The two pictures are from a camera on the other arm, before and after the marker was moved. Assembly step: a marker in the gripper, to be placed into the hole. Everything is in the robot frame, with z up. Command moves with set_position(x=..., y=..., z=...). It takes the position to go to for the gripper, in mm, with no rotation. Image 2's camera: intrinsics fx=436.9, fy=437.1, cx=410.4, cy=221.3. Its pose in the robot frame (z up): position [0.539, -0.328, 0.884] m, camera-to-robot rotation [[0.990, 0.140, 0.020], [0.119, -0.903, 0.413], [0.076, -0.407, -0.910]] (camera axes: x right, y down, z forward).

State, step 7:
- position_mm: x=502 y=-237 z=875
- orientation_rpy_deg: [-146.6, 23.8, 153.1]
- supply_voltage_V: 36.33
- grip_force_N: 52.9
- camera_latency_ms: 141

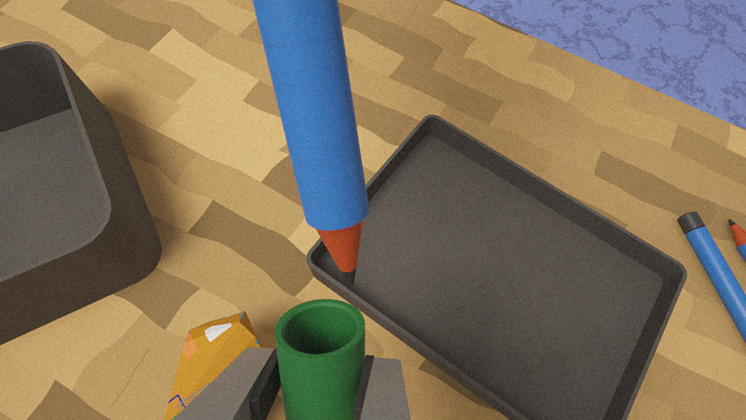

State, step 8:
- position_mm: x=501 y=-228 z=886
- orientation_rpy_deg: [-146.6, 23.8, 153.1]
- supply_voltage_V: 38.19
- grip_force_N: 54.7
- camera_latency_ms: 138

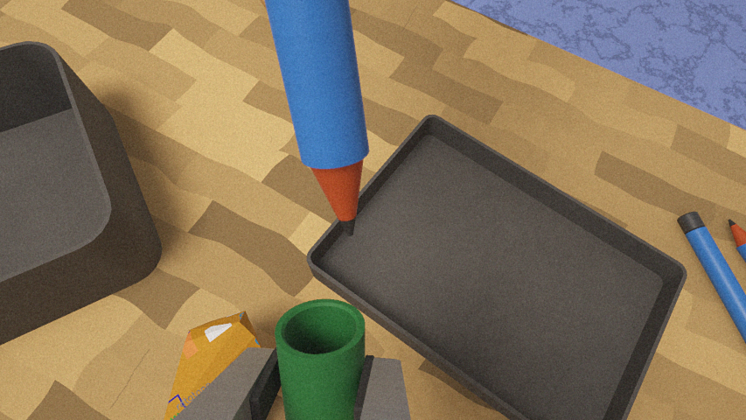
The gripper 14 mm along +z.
set_position(x=501, y=-228, z=900)

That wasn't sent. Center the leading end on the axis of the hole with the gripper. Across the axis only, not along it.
set_position(x=495, y=-235, z=890)

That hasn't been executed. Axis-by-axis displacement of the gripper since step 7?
x=-1 y=9 z=11
